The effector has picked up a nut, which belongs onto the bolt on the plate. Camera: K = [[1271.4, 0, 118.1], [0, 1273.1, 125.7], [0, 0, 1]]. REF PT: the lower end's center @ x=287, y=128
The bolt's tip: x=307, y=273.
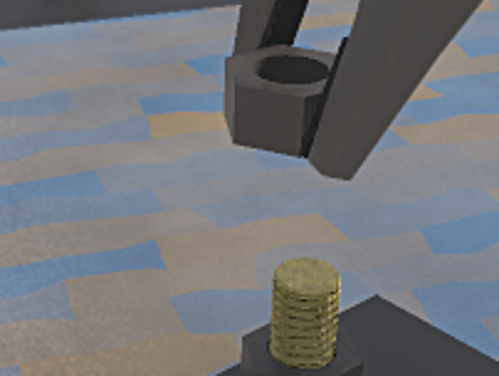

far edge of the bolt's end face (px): x=308, y=256
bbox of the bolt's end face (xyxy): [274, 256, 340, 291]
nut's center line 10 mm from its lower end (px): x=290, y=70
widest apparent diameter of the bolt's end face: 67 px
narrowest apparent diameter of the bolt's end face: 34 px
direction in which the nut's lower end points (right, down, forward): [0.00, 0.91, 0.42]
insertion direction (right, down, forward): [0.00, 0.91, 0.42]
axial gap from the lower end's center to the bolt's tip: 30 mm
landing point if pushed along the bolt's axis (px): x=277, y=289

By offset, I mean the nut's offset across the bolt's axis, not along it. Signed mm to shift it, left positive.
-5 mm

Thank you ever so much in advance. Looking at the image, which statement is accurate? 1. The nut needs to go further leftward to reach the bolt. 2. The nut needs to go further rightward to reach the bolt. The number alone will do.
2

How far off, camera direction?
6 mm too close to the camera.

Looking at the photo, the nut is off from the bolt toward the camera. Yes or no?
Yes
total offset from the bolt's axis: 8 mm
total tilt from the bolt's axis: 0 deg
